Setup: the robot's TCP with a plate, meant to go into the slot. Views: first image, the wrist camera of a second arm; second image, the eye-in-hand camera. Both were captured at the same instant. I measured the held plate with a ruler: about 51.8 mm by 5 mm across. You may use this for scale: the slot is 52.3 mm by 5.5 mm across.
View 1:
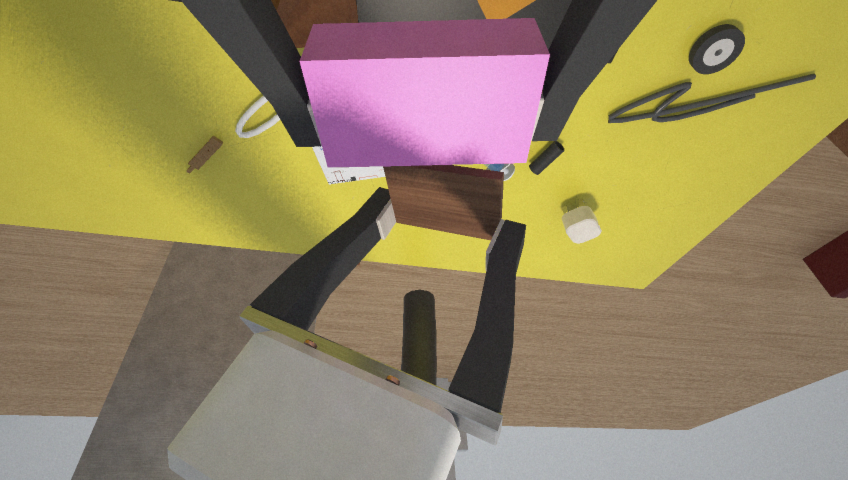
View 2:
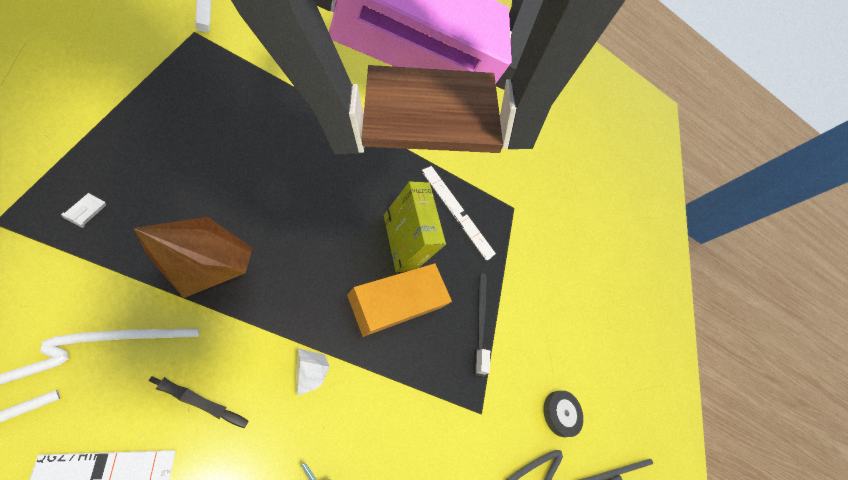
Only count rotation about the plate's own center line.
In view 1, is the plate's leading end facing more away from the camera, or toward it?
Toward
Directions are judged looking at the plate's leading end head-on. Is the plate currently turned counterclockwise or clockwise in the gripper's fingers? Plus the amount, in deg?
Counterclockwise, 6.4°
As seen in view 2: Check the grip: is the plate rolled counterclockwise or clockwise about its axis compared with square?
Clockwise
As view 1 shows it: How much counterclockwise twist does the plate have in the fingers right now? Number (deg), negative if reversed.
+6.4
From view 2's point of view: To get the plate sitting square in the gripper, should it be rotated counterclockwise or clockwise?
Counterclockwise
